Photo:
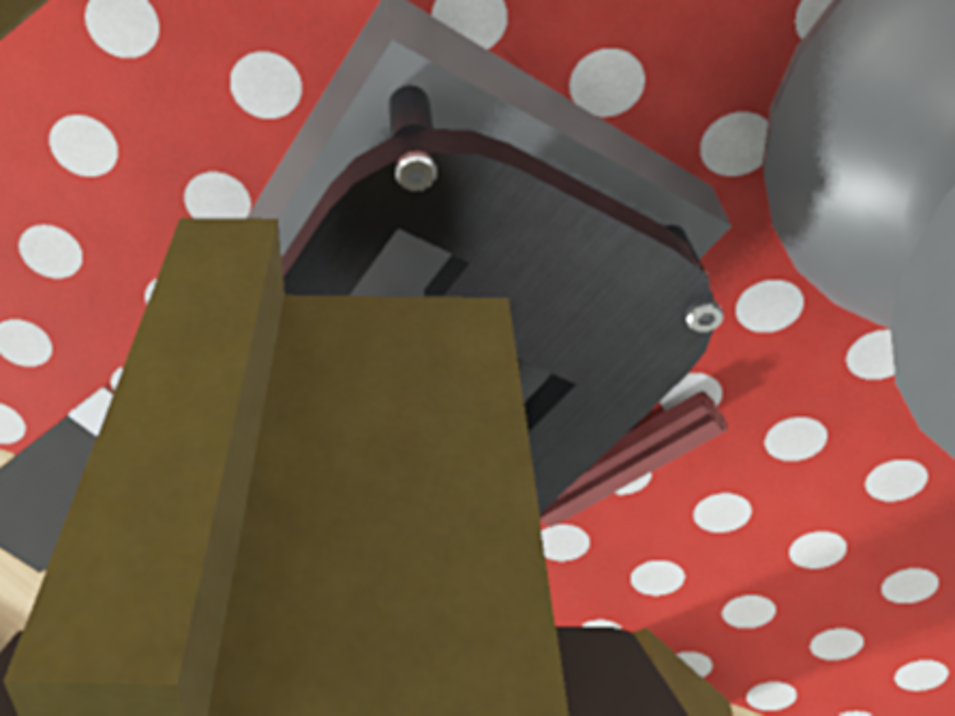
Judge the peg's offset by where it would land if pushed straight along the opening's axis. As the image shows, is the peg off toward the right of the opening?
No
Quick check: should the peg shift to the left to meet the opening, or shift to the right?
It should shift to the right.
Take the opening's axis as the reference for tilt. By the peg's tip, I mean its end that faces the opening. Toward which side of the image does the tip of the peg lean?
Right
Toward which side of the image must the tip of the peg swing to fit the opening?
Left
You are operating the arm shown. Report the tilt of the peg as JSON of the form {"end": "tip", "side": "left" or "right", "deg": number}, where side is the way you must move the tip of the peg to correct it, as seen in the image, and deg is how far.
{"end": "tip", "side": "left", "deg": 3}
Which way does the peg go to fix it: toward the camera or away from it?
Away from the camera, 15.8 mm.
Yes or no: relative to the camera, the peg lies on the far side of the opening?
No
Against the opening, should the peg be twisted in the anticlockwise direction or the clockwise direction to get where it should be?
clockwise
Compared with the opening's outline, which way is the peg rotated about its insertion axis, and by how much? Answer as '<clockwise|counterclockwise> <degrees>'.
counterclockwise 31
